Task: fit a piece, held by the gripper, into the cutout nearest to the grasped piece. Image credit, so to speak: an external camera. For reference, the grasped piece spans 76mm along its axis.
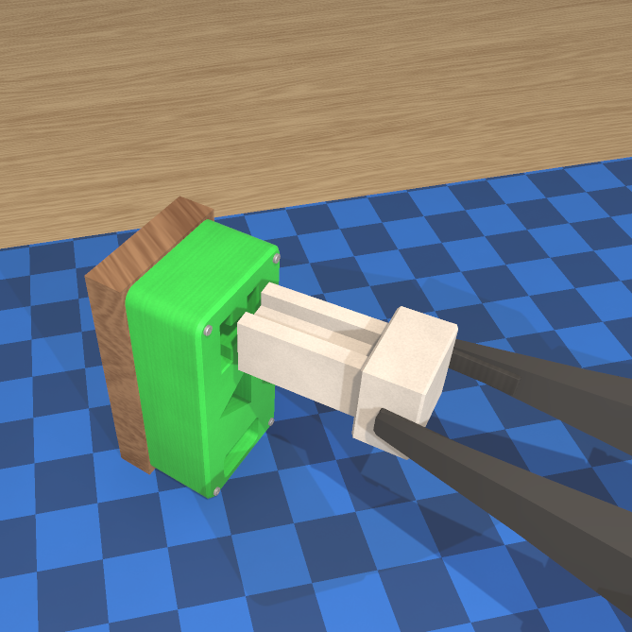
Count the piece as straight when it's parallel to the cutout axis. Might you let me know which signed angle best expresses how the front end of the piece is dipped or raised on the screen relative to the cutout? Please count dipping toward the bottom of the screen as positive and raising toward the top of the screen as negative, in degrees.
+3°
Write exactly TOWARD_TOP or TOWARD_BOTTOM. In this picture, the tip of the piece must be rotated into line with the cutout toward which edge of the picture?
TOWARD_TOP
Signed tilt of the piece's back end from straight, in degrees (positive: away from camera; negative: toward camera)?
+2°
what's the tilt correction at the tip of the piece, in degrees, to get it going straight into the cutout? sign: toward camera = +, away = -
-2°
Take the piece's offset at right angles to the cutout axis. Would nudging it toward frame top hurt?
Yes
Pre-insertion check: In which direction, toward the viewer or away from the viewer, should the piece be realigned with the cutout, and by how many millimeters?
Away from the viewer, 4 mm
